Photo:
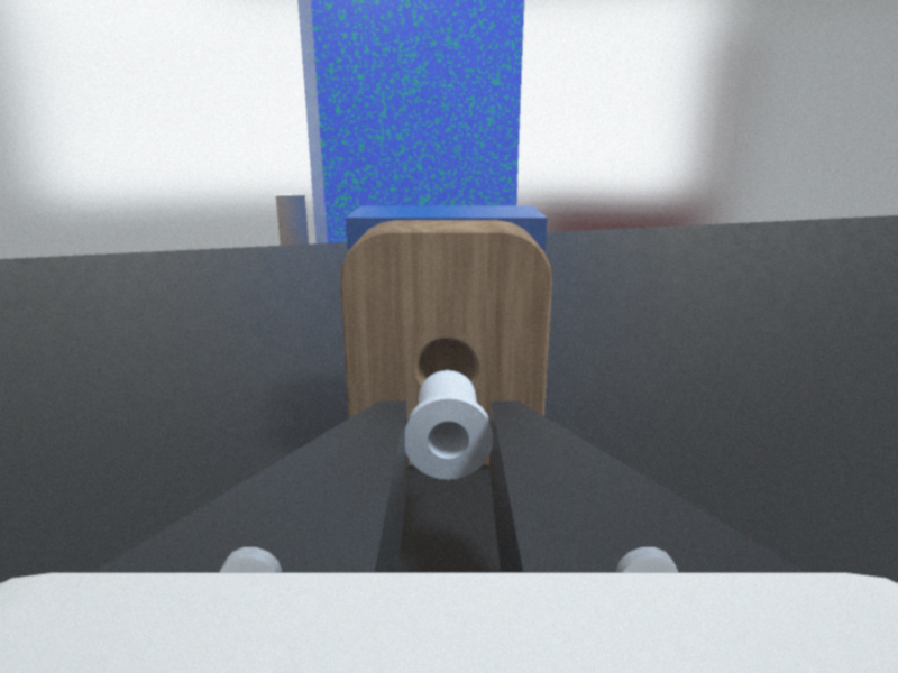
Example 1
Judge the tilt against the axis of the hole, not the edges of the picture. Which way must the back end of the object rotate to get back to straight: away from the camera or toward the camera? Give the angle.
Away from the camera, 2°

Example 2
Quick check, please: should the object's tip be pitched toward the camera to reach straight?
Yes

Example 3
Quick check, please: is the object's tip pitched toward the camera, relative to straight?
No
